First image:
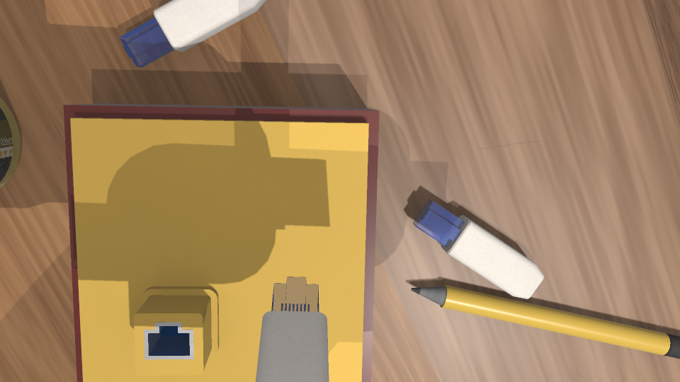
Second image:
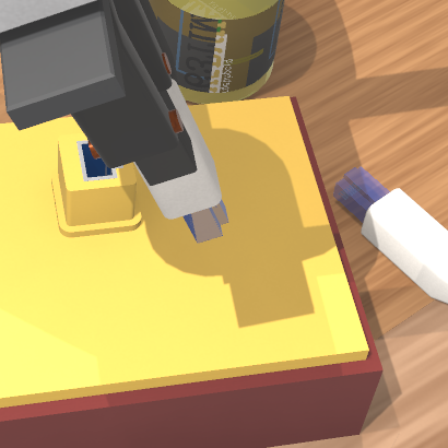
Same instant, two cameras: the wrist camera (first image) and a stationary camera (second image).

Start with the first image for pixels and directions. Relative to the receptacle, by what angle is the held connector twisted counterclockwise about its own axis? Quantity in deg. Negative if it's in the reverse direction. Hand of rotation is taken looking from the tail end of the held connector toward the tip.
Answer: -2
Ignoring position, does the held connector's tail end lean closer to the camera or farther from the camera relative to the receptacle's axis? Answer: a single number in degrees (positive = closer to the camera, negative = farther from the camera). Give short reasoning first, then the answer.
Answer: If it were straight, the held connector would be seen about 19° from end-on
It's seen about 40° from end-on
Its tail end leans 40 - 19 = 21° farther from the camera, so its tip points closer to the camera
Final answer: -21
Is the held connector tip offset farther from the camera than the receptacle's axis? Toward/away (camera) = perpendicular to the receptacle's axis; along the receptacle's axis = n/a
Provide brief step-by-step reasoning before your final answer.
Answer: The first image: tip at (295, 292), receptacle at (169, 344)
The second image: tip at (206, 221), receptacle at (96, 159)
Let g be the gap along the axis, d the offset away from the first image's camera, and s the offset to the right in the first image
s ≈ 28.7 mm
In the first image it looks -25.2 mm out along the axis: 0.44 g + 0.89 d - 0.16 s = -25.2
In the second image it looks -14.5 mm out along the axis: 0.63 g + 0.11 d - 0.77 s = -14.5
Solving: g = 17.6 mm, d = -31.9 mm
Final answer: No
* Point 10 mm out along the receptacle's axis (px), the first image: (161, 359)
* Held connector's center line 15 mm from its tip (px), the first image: (294, 333)
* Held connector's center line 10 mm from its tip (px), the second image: (195, 199)
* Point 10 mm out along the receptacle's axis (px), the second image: (97, 136)
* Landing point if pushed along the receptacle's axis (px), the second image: (200, 261)
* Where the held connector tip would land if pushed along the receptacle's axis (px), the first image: (296, 273)
